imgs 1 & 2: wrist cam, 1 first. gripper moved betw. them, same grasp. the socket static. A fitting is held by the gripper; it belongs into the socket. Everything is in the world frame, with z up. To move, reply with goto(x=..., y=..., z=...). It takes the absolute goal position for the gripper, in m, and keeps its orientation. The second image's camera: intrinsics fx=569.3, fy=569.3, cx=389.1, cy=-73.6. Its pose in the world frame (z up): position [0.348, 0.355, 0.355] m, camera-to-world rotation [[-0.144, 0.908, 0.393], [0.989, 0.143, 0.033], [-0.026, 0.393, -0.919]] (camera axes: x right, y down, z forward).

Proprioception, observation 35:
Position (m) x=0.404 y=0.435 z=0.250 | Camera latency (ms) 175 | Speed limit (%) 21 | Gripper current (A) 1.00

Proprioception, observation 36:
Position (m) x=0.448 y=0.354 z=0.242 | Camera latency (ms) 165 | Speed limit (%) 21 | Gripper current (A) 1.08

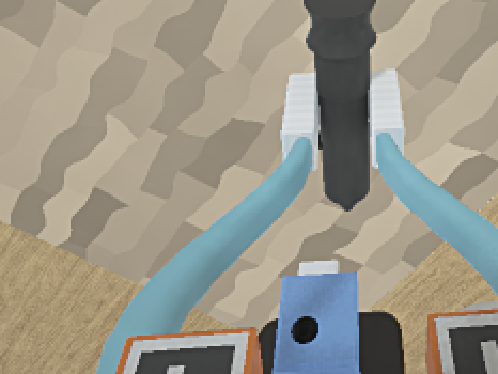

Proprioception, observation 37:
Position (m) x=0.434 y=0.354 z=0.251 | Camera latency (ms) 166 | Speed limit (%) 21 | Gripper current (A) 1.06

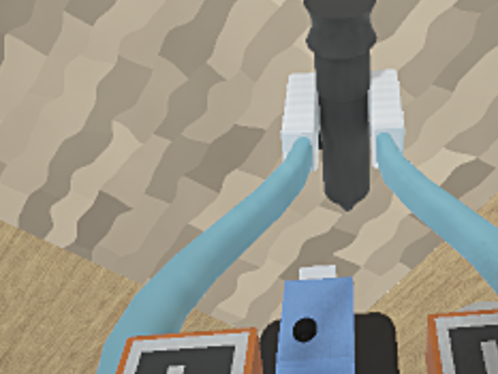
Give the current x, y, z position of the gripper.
x=0.434 y=0.354 z=0.251
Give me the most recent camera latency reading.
166 ms
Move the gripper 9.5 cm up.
goto(x=0.434, y=0.354, z=0.346)
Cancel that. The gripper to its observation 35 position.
goto(x=0.404, y=0.435, z=0.250)
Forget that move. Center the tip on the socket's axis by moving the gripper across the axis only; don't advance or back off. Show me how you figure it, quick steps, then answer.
Now at x=0.434 y=0.354 z=0.251
Move by x=0.002 y=-0.012 z=0.002
x: 0.434 + 0.002 = 0.436
y: 0.354 - 0.012 = 0.342
z: 0.251 + 0.002 = 0.253
So: goto(x=0.436, y=0.342, z=0.253)
